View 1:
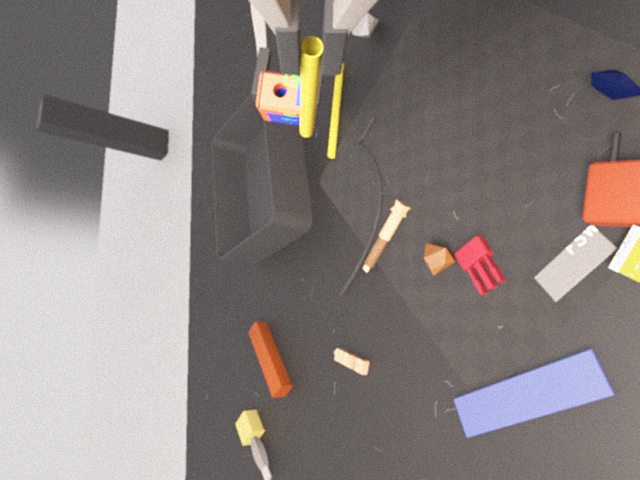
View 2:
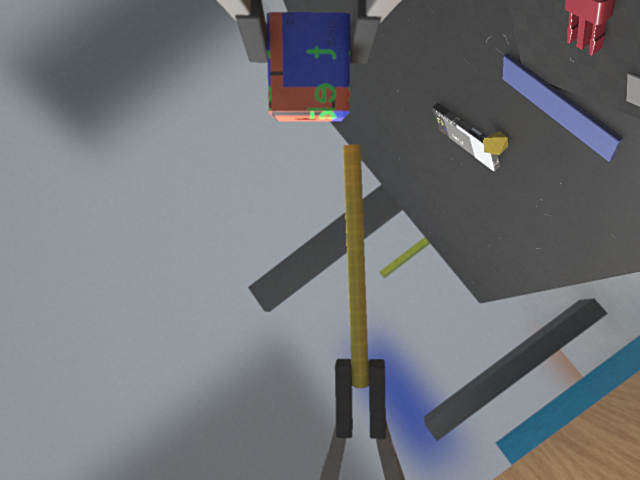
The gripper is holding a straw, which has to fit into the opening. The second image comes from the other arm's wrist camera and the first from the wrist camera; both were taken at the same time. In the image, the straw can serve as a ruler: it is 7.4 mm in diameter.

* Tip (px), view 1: [306, 130]
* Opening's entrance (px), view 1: [280, 90]
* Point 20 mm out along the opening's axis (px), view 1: [276, 79]
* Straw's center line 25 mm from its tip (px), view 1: [307, 116]
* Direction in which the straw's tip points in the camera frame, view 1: [-0.06, 0.04, 1.00]
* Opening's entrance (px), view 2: [305, 119]
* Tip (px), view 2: [351, 145]
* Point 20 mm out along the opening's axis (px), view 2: [306, 175]
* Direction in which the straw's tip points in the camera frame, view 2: [-0.04, -1.00, -0.09]
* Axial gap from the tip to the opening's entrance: 8.8 mm
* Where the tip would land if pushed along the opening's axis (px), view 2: [352, 123]
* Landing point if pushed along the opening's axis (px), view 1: [307, 133]
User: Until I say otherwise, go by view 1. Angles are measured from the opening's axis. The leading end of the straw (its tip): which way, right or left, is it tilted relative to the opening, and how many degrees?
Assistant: Left, 3°
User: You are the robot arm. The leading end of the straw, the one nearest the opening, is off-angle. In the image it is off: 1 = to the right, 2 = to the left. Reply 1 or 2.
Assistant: 2
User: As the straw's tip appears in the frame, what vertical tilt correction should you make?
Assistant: Tip tilted up
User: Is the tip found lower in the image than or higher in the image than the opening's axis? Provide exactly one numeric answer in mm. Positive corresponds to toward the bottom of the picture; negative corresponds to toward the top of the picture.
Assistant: 24.2
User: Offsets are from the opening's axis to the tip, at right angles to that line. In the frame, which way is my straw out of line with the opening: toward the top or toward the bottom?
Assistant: bottom
